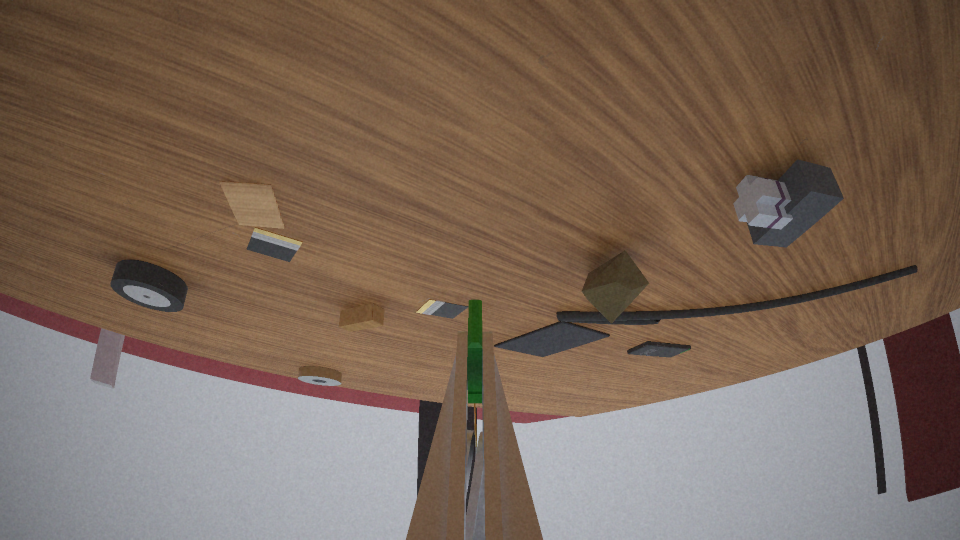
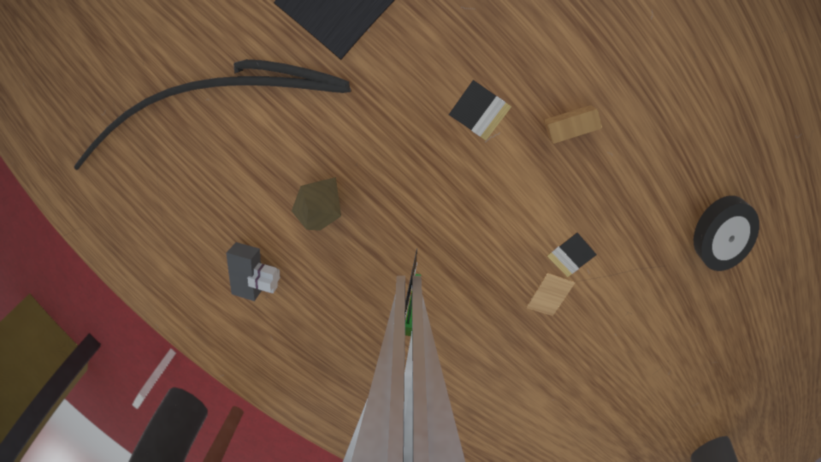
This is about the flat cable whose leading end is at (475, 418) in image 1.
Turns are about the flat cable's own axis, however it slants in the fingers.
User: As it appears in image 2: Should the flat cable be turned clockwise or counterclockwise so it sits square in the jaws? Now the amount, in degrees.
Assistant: 11.4° counterclockwise
